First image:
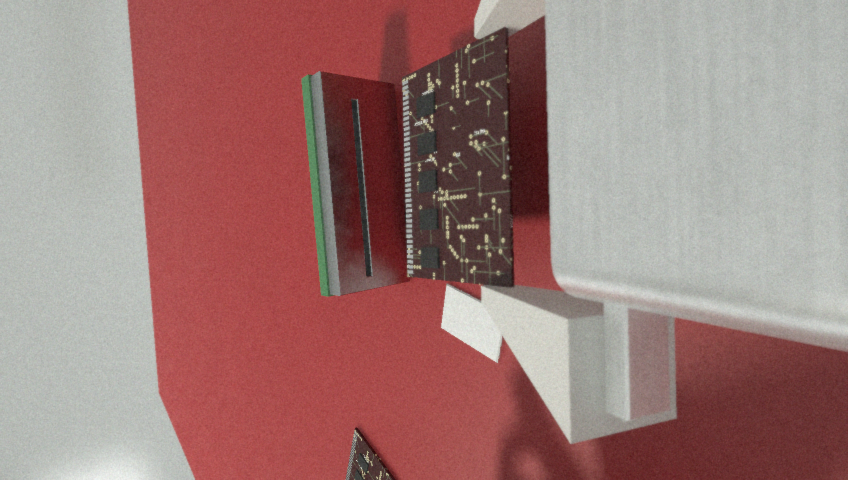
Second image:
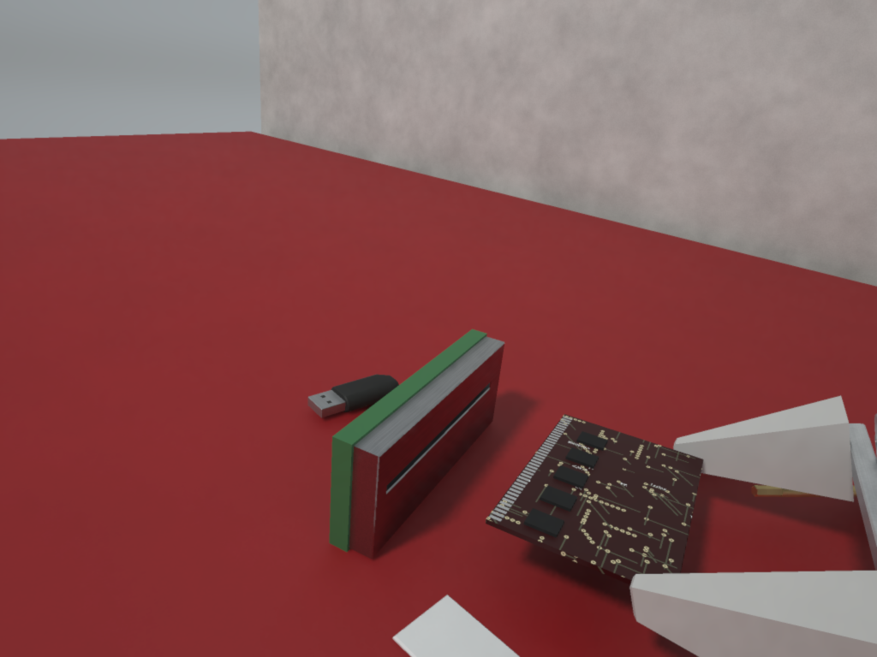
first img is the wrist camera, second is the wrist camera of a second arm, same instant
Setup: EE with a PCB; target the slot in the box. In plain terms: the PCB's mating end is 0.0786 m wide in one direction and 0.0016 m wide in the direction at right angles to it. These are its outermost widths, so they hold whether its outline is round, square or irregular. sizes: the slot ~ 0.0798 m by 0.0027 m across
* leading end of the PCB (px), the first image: (406, 177)
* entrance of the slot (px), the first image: (362, 188)
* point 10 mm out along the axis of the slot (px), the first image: (374, 186)
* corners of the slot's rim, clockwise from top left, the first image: (352, 100), (357, 101), (371, 274), (366, 275)
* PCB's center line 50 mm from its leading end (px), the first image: (504, 158)
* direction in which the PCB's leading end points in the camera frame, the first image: [-0.64, 0.01, 0.77]
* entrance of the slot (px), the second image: (446, 429)
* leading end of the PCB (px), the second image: (530, 459)
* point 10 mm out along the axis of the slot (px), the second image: (471, 438)
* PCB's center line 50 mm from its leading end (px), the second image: (683, 515)
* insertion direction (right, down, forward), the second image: [-0.88, -0.27, 0.40]
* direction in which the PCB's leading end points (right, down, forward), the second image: [-0.88, -0.25, 0.41]
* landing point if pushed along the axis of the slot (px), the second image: (448, 428)
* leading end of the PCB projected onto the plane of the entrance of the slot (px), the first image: (362, 185)

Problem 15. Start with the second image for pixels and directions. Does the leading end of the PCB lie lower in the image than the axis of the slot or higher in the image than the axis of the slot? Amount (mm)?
higher, 0.4 mm

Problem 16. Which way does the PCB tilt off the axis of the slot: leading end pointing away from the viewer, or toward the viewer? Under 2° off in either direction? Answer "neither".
neither

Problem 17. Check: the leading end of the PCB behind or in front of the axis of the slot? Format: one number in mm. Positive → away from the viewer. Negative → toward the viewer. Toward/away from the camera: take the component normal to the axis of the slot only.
1.6

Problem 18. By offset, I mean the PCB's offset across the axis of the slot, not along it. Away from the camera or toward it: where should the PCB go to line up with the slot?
Toward it

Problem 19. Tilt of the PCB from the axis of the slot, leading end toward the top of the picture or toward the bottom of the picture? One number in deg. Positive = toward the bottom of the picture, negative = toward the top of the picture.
1

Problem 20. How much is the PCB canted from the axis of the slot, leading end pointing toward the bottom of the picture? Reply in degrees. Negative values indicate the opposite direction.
1

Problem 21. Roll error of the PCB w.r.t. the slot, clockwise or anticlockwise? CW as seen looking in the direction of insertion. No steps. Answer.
clockwise

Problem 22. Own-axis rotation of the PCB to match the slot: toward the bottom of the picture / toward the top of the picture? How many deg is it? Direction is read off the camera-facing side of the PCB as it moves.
down, 4°
